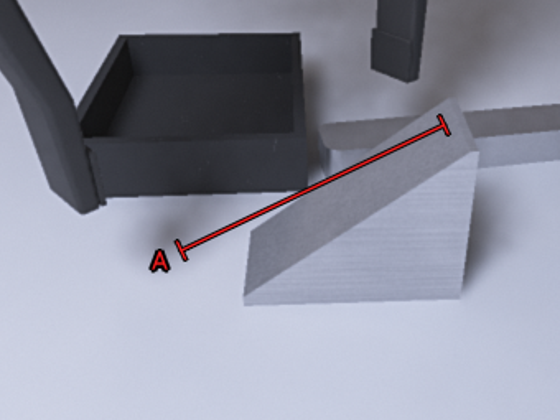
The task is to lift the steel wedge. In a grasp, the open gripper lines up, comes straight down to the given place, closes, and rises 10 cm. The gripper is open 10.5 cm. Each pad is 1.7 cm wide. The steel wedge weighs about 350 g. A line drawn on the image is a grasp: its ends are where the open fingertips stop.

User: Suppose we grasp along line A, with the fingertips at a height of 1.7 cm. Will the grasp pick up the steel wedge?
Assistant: No
